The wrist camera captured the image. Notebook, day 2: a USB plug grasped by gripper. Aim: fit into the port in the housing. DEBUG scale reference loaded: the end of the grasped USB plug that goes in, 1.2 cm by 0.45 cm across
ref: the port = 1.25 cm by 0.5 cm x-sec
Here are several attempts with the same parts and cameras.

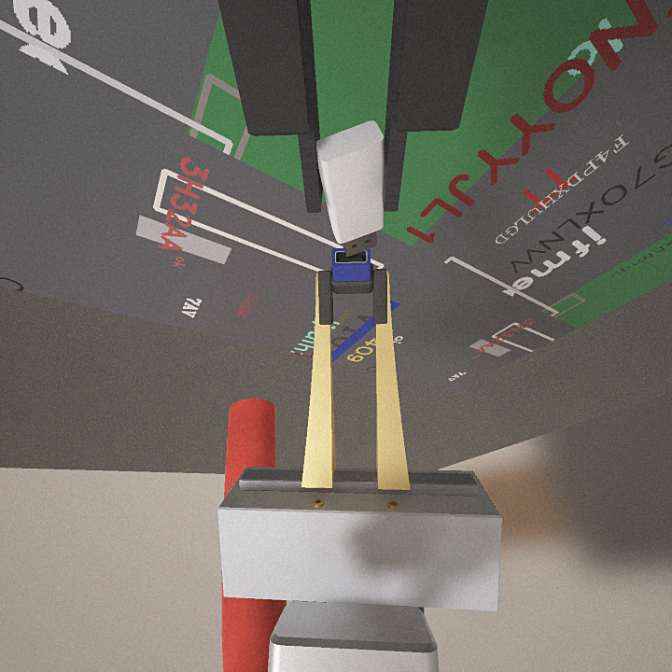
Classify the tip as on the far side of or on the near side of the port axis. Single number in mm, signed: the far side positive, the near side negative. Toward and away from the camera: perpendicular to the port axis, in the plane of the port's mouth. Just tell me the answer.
-3.5
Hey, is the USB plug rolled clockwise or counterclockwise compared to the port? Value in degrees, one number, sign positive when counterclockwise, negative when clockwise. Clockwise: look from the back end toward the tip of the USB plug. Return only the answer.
20
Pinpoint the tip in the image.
x=359, y=247
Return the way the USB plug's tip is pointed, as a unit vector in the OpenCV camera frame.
[0.12, 0.29, 0.95]

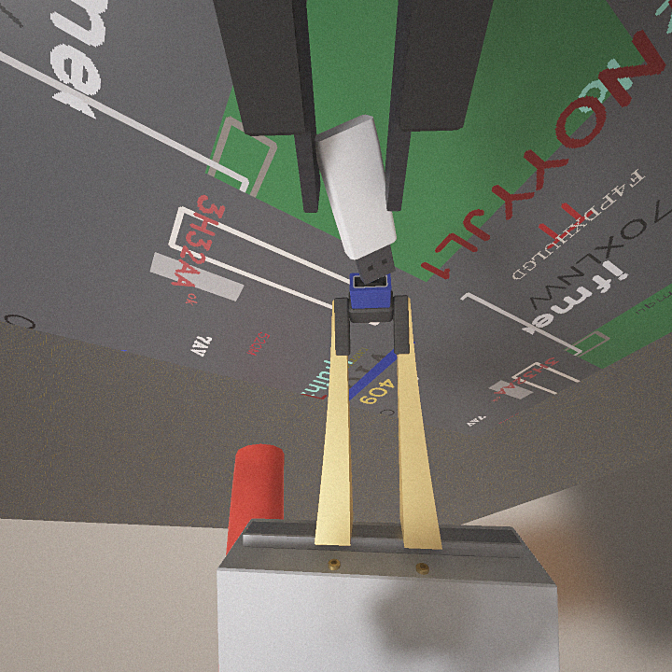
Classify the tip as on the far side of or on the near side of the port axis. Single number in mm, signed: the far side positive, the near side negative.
-4.5
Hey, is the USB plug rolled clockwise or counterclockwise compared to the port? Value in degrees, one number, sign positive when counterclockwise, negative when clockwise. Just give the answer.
25
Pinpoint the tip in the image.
x=378, y=275
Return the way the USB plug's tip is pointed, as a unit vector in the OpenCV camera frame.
[0.28, 0.68, 0.68]

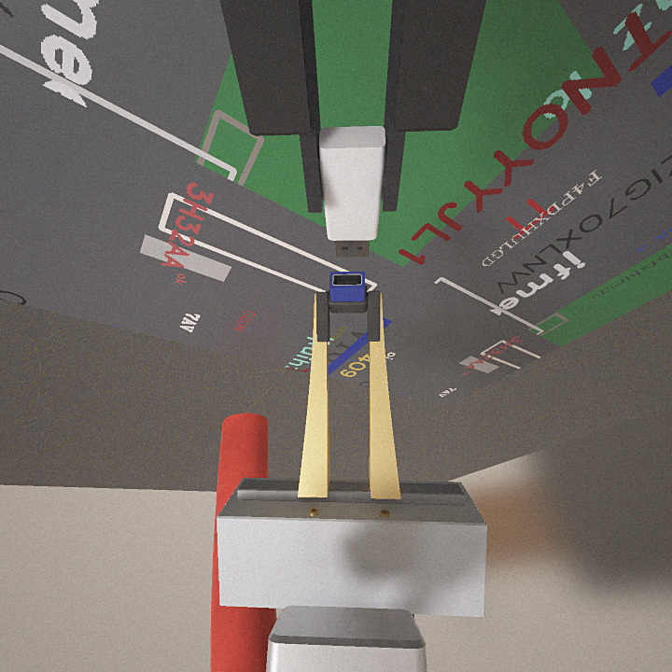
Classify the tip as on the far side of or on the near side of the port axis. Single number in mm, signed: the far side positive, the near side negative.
-3.6
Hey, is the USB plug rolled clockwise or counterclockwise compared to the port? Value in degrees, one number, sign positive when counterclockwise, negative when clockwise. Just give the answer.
0
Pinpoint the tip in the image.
x=352, y=252
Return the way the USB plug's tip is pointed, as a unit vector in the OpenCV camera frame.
[0.04, 0.35, 0.93]

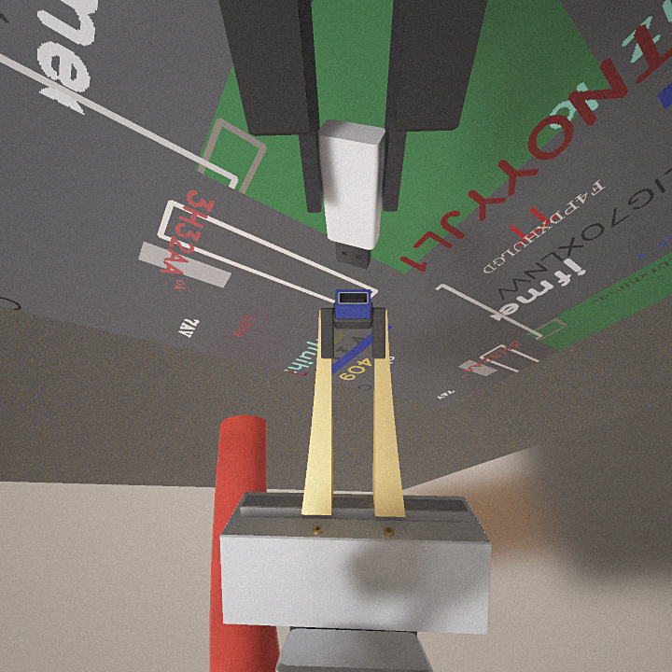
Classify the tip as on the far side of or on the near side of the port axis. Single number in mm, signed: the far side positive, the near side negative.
1.4
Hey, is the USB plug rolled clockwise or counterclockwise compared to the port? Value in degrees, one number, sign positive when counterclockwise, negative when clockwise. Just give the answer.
-20
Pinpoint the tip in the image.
x=353, y=261
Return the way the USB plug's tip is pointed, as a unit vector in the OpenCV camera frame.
[0.06, 0.48, 0.88]

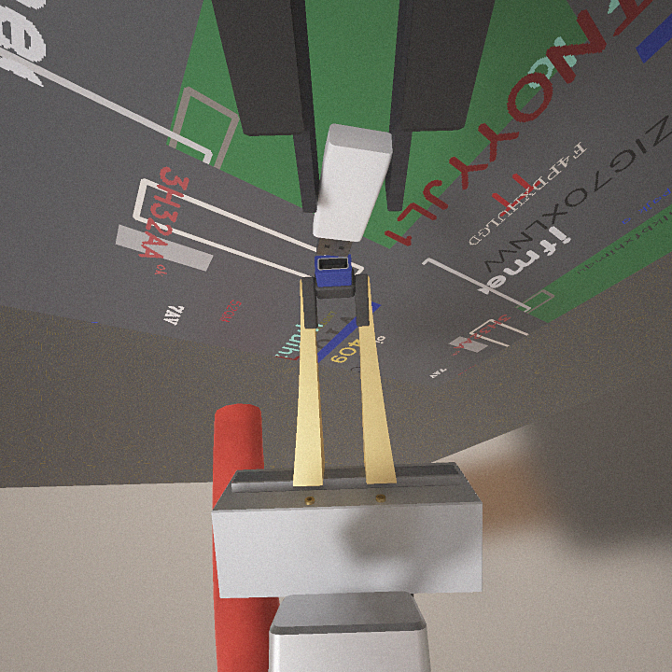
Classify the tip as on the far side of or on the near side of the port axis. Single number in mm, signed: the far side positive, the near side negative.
-6.2
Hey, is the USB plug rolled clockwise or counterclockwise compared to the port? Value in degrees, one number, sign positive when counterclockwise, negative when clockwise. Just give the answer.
-3
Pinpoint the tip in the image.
x=332, y=250
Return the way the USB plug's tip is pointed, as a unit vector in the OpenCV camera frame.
[-0.16, 0.34, 0.93]

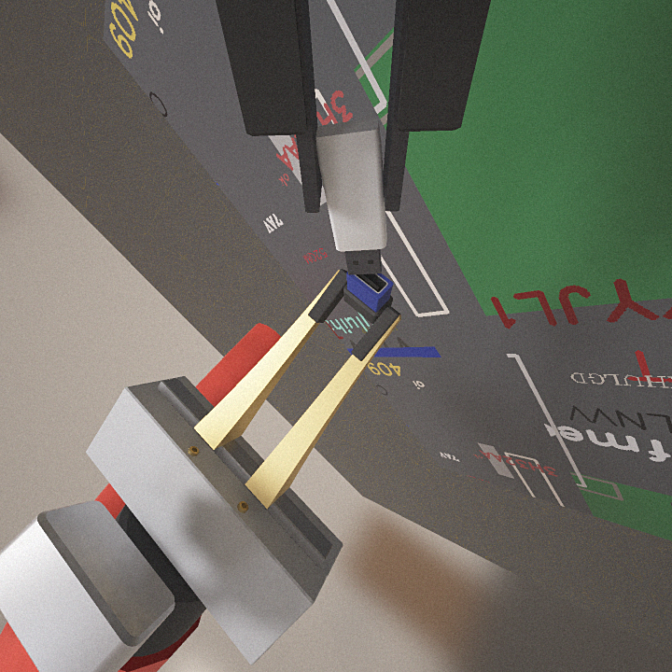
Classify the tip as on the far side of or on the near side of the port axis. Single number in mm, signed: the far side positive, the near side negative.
1.6
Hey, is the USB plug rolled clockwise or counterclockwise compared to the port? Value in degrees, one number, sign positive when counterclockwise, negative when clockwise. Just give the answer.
38
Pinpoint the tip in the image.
x=365, y=270
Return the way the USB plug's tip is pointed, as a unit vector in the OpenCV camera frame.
[0.17, 0.61, 0.78]

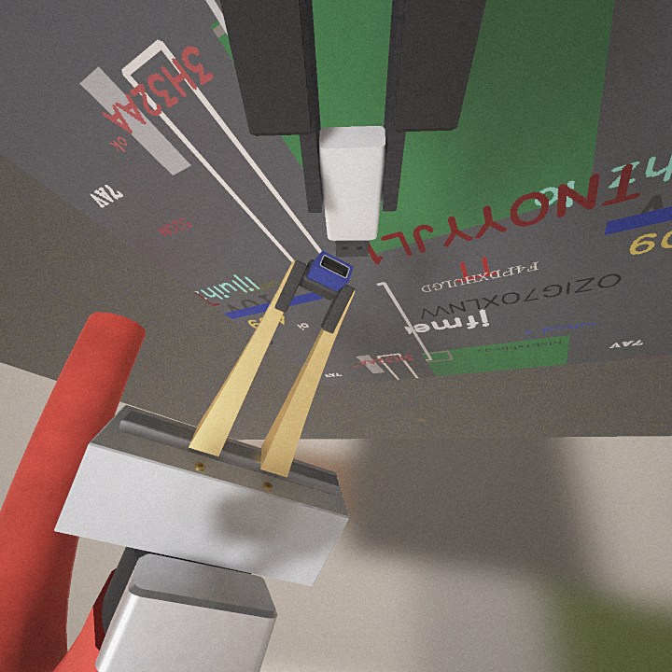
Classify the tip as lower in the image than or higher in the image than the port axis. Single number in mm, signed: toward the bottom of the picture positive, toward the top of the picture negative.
2.5
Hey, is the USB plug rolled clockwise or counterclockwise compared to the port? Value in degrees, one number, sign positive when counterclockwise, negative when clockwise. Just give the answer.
17
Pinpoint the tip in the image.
x=352, y=252
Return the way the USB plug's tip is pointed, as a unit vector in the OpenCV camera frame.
[0.04, 0.35, 0.93]

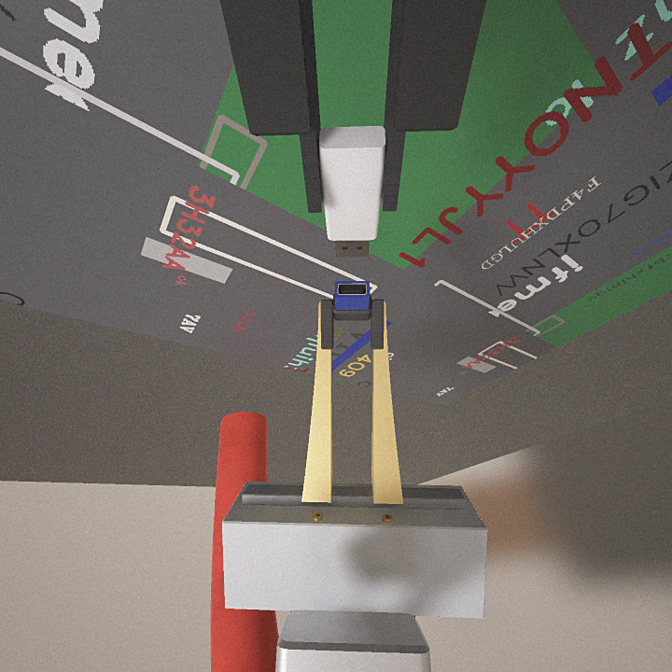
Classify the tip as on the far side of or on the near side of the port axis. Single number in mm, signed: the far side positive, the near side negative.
0.0
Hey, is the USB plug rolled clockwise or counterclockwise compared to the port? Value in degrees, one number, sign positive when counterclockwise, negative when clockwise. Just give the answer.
0
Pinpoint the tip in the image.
x=352, y=252
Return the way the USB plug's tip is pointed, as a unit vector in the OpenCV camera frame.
[0.04, 0.35, 0.93]
